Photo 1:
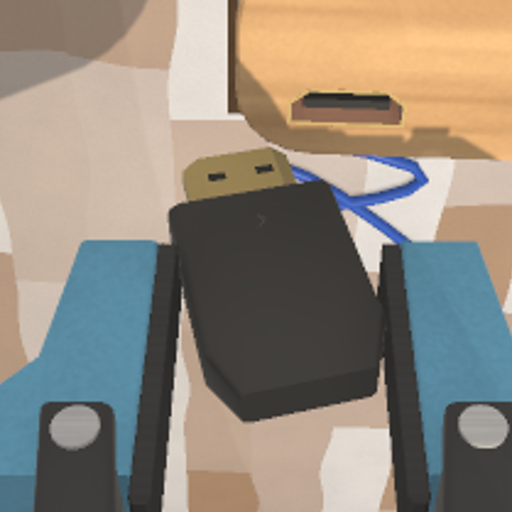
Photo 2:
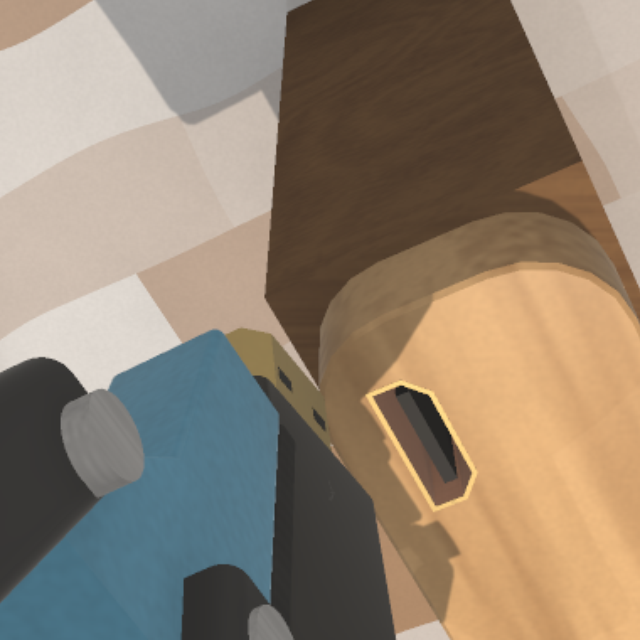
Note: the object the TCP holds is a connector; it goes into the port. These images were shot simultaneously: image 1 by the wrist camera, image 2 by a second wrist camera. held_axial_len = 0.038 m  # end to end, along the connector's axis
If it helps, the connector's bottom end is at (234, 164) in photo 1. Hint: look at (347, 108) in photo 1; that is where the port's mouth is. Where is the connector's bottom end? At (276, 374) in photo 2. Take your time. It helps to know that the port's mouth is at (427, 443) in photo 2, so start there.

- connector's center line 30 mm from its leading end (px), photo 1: (291, 338)
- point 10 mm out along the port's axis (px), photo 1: (351, 159)
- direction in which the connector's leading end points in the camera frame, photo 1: [-0.25, -0.69, 0.68]
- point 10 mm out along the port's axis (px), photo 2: (436, 515)
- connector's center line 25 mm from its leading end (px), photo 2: (301, 623)
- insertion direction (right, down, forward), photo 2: [0.00, -0.43, 0.90]
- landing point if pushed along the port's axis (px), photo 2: (276, 362)
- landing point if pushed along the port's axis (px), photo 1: (234, 155)

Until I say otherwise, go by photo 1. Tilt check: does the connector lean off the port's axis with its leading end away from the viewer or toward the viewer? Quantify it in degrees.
toward, 1 degree

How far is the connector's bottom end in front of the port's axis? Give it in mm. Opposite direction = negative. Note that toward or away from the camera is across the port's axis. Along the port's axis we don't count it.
-7.7

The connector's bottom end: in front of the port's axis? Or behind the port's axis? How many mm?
behind, 7.7 mm

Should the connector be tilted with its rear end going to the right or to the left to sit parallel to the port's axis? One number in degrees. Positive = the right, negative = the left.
-14

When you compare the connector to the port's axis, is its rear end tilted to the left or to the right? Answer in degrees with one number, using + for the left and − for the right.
-14

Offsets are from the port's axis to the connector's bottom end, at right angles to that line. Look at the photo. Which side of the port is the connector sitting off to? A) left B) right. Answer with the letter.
A

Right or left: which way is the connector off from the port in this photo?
It's off to the left.

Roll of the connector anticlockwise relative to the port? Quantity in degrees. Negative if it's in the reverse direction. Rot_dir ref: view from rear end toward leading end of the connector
2

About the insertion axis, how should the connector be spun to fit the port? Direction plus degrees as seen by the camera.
CW 2°
